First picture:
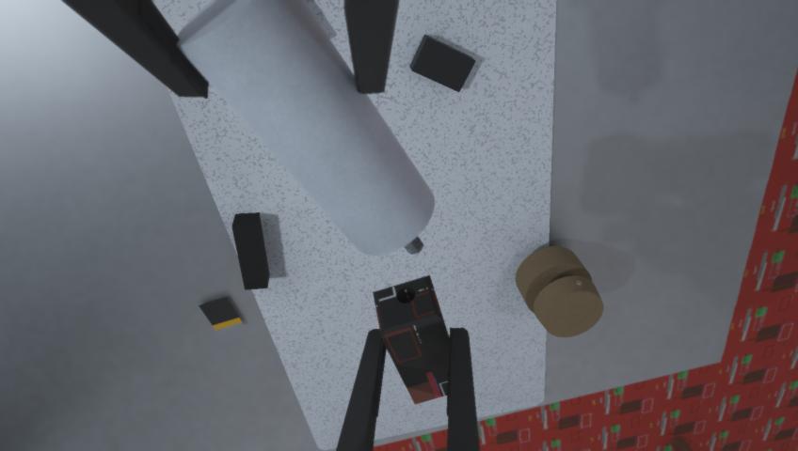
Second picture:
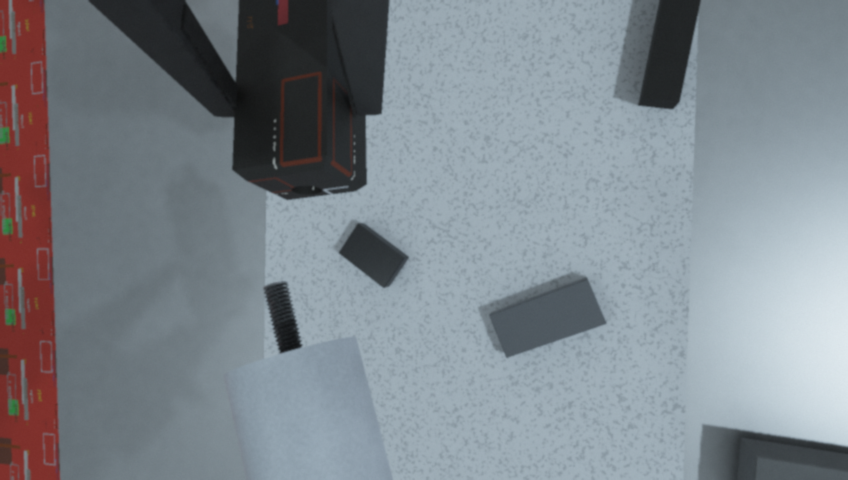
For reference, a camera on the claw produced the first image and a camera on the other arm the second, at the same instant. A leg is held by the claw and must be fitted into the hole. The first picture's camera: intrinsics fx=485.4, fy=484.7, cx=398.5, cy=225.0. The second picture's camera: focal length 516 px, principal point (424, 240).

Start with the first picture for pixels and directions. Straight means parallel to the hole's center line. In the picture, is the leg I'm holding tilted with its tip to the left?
No
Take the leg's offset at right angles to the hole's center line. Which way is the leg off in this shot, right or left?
It's off to the right.
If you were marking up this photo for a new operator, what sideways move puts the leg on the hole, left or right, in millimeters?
Left, 8.9 mm
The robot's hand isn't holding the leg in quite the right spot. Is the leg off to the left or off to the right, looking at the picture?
It's off to the right.
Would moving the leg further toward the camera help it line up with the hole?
Yes
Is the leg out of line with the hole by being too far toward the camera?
No
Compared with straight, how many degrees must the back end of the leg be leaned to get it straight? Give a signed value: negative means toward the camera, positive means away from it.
-4°
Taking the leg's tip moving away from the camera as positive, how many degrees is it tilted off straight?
-4°
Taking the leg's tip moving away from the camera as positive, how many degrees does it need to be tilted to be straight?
4°
